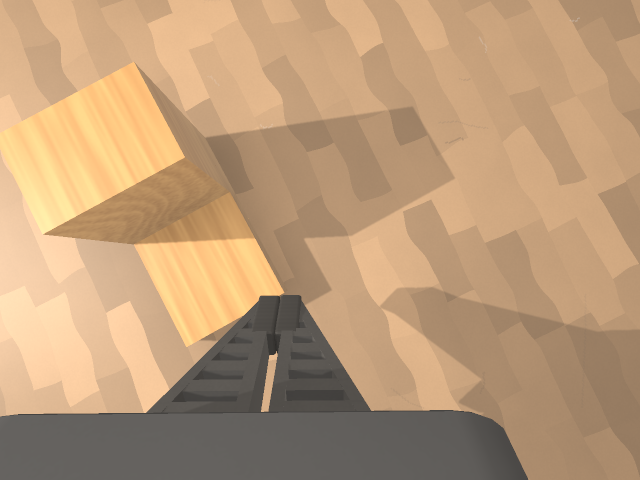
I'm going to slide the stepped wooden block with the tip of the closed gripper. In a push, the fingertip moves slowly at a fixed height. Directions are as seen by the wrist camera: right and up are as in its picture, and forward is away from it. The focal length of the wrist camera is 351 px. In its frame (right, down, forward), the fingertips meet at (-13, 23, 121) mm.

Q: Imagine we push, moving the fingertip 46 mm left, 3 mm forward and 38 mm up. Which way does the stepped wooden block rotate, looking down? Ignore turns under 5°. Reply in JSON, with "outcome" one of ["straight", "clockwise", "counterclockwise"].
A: {"outcome": "straight"}
